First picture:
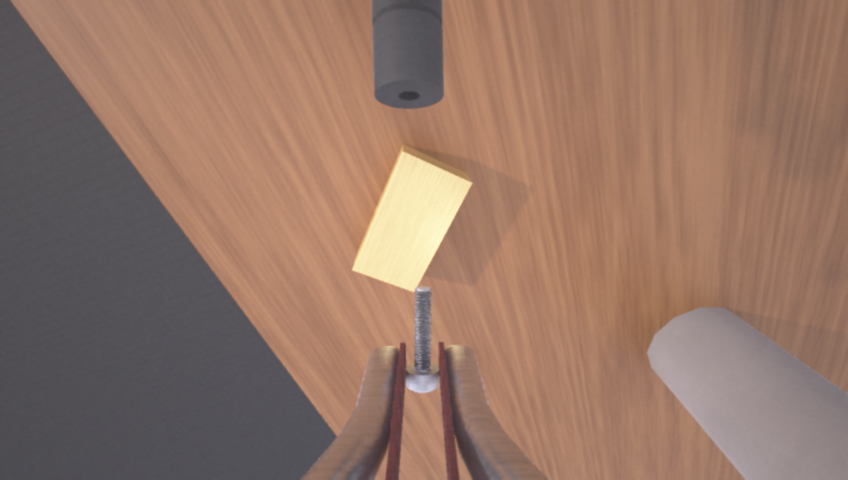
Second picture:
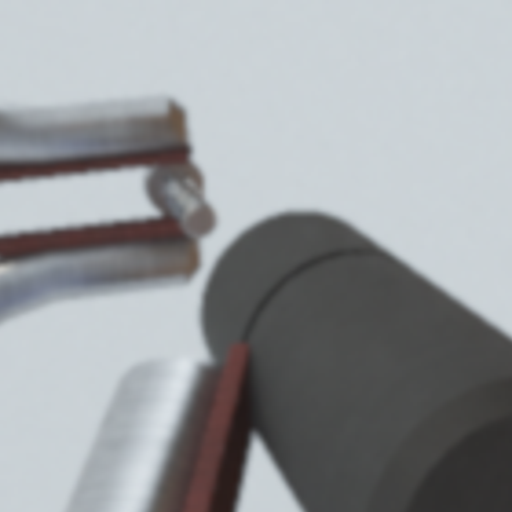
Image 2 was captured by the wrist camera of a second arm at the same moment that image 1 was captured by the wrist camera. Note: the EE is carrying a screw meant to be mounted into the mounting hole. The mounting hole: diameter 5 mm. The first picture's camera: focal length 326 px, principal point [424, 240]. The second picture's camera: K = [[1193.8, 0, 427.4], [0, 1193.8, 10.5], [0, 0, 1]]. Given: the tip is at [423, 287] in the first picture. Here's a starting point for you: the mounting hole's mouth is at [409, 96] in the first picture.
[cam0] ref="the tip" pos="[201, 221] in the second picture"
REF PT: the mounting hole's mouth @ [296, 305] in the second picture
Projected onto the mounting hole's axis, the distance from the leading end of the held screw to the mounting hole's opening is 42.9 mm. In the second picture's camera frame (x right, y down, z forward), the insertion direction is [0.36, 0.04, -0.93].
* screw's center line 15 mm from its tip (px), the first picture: [422, 353]
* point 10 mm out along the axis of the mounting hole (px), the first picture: [410, 141]
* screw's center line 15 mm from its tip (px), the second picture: [180, 192]
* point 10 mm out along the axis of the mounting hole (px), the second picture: [267, 274]
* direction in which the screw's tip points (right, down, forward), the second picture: [0.35, 0.07, -0.93]
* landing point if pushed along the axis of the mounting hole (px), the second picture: [297, 332]
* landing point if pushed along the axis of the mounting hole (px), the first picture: [418, 95]
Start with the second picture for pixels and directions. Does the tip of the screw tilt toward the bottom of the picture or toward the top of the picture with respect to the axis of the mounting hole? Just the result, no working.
down
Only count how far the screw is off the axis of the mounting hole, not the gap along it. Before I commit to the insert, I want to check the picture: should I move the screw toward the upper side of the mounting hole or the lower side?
Move it toward the upper side in the picture.
